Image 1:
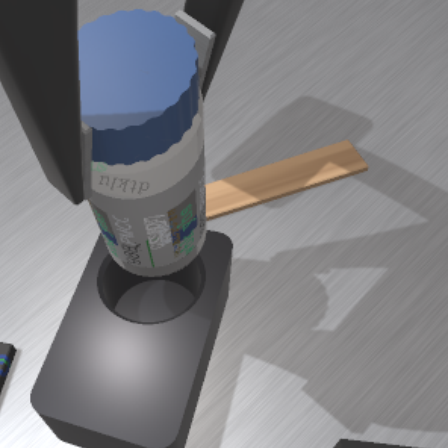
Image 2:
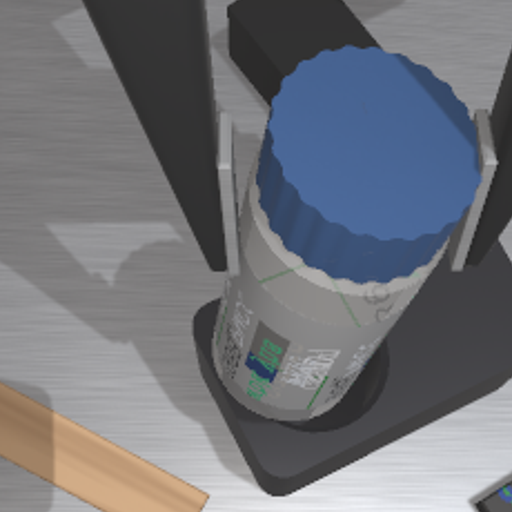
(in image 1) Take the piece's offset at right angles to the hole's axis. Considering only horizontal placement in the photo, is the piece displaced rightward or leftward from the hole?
It's displaced rightward.

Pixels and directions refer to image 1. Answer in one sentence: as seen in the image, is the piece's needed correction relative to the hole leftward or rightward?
Its needed correction is leftward.

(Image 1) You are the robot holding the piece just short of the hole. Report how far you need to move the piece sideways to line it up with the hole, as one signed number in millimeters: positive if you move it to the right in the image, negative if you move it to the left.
-3.9 mm

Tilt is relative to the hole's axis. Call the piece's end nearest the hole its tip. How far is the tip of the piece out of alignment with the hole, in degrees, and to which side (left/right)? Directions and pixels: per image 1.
3 degrees, right

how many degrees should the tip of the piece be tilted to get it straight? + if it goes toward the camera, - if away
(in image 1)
+10°

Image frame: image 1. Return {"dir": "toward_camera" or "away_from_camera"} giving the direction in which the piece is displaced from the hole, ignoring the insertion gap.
{"dir": "away_from_camera"}

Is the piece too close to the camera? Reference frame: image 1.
No.

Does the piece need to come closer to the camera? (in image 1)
Yes.
